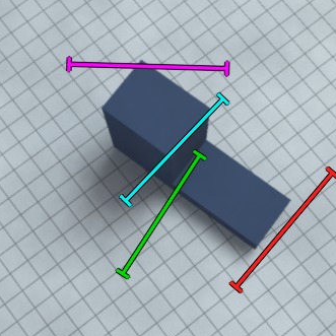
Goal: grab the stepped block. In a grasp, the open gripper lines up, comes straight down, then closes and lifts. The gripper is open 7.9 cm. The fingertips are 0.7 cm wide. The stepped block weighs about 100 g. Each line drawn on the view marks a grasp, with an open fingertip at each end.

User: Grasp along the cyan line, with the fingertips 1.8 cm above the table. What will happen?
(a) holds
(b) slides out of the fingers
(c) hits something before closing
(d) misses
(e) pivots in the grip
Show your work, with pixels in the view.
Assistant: Open fingertips: (125, 200) and (223, 98)
Way in: clear.
The fingers overlap it by 4.6 cm from their tips.
Width at the pads: 3.2 cm
Once gripped, the pads press on it about 5° from head-on.
Weight: about 100 g
Center of mass: (174, 143), 0.1 cm horizontally from the middle of where it's gripped
The pads can hold that.
Answer: a
